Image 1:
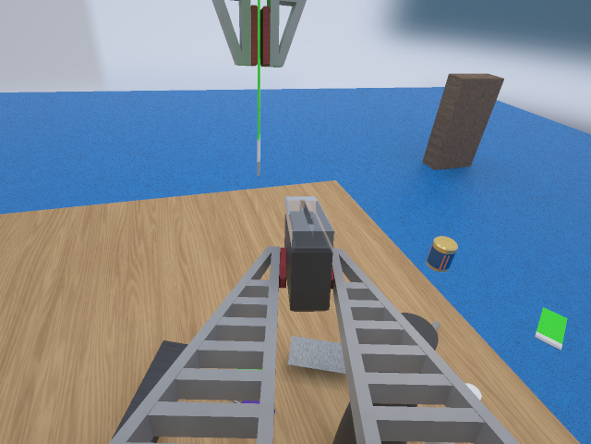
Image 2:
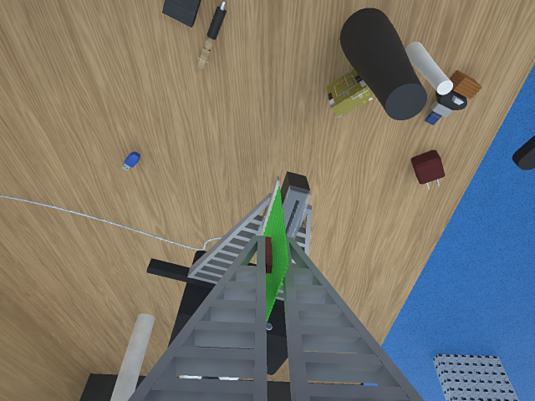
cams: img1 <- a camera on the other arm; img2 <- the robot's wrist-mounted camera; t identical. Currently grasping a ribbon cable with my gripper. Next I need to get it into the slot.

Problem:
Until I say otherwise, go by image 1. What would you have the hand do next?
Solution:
Move the ribbon cable 14.7 mm right and 13.0 mm toward the camera. Then guide it straight in.

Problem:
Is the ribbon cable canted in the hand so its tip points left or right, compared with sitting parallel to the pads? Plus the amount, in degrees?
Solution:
0°

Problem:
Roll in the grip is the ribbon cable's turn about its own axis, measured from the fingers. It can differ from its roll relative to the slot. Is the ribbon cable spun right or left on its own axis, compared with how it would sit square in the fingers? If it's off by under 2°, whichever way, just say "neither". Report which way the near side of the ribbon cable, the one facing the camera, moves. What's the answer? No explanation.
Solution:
left

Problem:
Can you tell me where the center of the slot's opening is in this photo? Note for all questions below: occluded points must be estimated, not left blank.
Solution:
(306, 210)

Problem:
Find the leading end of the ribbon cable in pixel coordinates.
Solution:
(258, 168)

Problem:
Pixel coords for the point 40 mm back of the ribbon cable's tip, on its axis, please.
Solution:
(259, 29)

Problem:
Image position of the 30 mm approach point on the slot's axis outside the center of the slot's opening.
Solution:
(310, 103)

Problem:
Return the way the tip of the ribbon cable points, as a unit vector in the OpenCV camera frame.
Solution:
[-0.03, 0.95, 0.30]

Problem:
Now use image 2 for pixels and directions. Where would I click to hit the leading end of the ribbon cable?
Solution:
(270, 201)

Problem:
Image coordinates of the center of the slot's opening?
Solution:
(289, 223)

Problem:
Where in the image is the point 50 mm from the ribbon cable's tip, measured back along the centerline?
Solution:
(274, 279)

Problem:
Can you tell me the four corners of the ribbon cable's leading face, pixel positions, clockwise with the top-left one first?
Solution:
(277, 176), (278, 177), (263, 224), (262, 224)

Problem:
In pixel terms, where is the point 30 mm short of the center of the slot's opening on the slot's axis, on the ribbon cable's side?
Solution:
(295, 261)

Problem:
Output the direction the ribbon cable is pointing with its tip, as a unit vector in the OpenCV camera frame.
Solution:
[0.00, -0.45, 0.89]

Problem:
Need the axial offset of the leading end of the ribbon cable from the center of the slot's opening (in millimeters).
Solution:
9.9 mm

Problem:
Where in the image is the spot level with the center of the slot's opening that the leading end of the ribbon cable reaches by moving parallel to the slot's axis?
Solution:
(269, 191)

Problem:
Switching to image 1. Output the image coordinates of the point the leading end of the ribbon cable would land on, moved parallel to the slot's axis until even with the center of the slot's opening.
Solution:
(259, 198)

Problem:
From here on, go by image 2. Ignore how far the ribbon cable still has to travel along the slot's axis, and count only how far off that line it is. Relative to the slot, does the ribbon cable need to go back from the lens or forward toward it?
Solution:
Back from the lens, 17.9 mm.

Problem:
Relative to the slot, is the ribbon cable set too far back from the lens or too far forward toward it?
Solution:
Too far forward toward the lens, 17.9 mm.
